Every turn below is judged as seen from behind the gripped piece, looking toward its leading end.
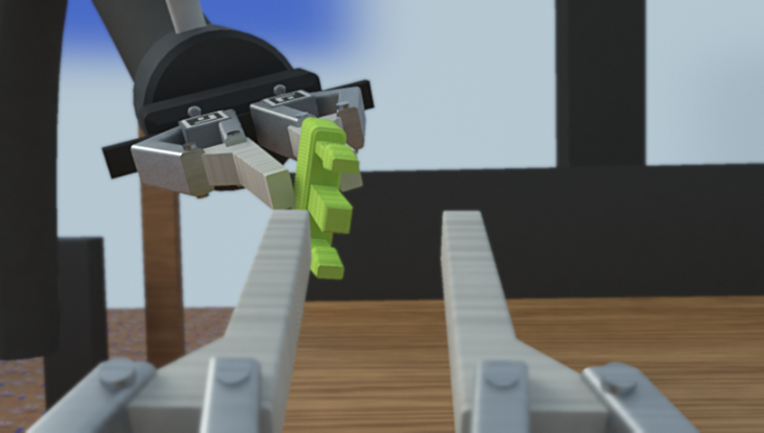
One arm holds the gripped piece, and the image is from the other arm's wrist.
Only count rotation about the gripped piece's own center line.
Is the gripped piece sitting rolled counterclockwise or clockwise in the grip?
counterclockwise
